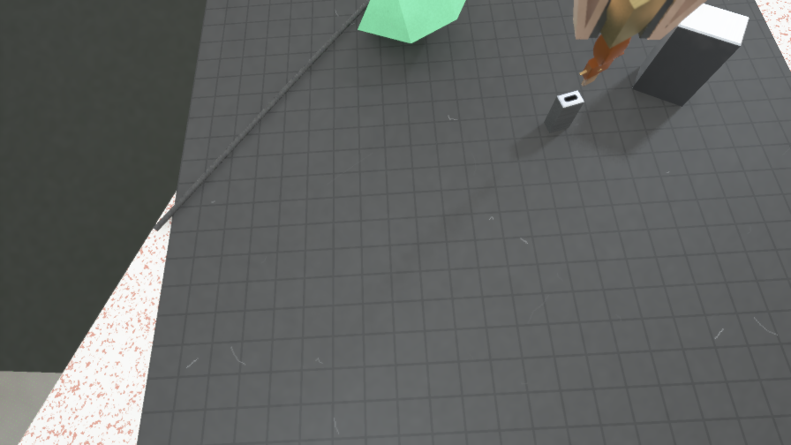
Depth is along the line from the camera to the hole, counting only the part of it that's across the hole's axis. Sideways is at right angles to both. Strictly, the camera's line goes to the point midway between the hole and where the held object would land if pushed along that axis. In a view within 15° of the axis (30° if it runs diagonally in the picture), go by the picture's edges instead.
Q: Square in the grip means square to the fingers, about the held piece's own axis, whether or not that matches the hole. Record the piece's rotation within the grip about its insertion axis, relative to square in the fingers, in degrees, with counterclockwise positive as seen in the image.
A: +29°

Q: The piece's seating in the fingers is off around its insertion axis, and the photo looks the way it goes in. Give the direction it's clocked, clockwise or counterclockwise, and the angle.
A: counterclockwise, 29°

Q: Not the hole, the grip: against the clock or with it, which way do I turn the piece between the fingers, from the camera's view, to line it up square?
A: with

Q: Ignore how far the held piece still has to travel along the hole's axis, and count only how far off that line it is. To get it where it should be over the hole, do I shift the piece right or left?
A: left

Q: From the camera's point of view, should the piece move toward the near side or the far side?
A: Toward the far side.

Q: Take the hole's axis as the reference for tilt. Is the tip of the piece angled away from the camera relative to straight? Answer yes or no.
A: yes

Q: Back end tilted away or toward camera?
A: toward

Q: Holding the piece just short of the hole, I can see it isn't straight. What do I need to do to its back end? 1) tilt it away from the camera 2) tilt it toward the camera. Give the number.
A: 1
